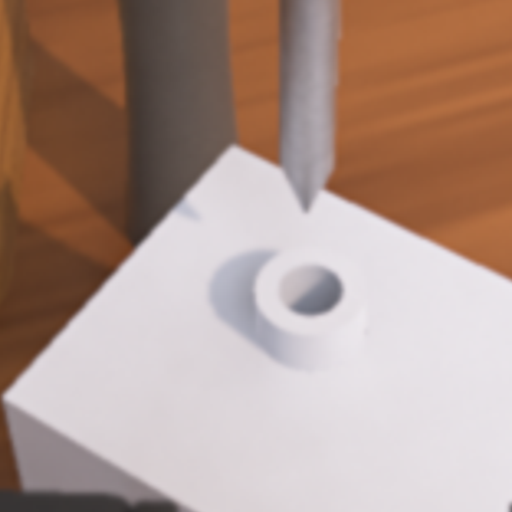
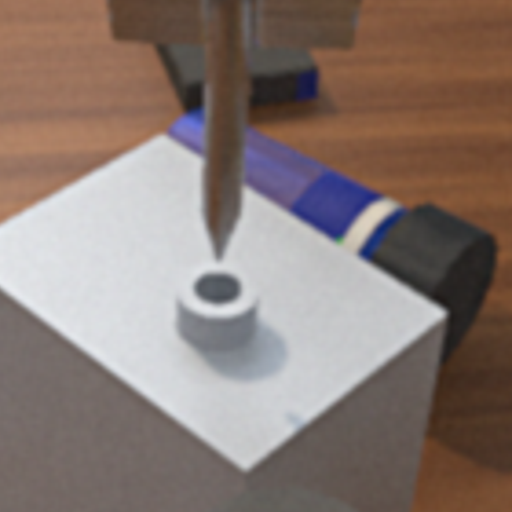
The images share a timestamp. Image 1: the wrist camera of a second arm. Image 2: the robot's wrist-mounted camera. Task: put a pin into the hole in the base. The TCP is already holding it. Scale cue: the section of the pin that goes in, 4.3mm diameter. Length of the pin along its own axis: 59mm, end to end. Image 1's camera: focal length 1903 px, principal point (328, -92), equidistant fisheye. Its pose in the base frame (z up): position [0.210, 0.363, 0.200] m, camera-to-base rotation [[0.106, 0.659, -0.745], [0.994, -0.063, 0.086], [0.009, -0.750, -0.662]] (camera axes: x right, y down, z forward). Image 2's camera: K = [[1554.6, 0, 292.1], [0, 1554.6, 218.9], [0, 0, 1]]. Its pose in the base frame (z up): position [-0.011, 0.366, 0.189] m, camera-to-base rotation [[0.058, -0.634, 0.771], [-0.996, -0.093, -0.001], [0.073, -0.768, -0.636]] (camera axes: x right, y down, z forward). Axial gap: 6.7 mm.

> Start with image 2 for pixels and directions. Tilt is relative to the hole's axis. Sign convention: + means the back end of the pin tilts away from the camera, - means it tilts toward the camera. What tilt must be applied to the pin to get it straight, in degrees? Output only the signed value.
-3

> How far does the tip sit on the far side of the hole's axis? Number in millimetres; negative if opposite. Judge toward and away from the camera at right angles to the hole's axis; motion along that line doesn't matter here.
-3.1

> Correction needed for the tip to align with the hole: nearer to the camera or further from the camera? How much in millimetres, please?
3.1 mm further
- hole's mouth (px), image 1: (310, 289)
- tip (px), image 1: (306, 210)
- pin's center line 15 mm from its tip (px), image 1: (308, 90)
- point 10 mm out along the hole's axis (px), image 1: (311, 213)
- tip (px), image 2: (218, 260)
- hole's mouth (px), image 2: (217, 288)
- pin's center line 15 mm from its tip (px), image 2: (224, 142)
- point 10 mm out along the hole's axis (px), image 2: (221, 217)
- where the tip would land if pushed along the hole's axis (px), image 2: (215, 307)
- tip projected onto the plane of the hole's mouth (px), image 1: (306, 260)

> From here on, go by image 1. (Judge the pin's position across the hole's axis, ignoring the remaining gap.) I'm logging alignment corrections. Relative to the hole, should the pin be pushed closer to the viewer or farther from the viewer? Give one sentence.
It should be pushed closer to the viewer.

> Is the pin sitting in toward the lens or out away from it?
out

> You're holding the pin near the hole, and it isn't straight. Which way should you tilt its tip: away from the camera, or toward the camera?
toward

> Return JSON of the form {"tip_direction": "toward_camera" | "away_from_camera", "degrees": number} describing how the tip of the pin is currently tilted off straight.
{"tip_direction": "away_from_camera", "degrees": 3}
